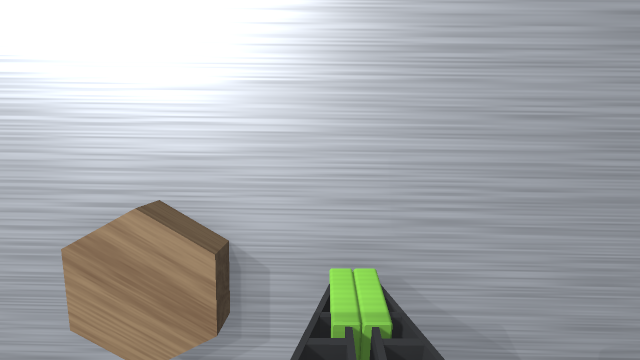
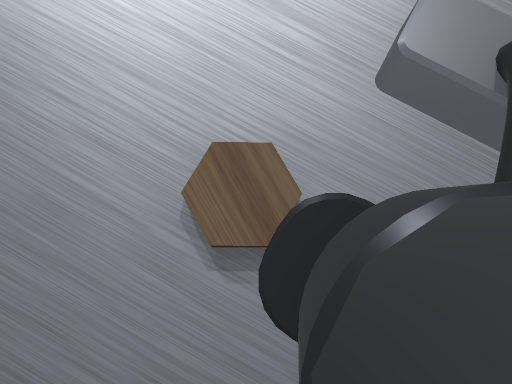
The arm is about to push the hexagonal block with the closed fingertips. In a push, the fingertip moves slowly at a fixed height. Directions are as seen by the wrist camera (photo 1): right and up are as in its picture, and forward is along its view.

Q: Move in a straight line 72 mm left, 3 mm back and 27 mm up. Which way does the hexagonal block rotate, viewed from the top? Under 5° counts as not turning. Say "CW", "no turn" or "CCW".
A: CCW

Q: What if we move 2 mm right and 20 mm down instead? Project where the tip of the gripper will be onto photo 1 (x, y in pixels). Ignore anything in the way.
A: [356, 347]

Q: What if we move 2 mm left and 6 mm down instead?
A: [344, 308]
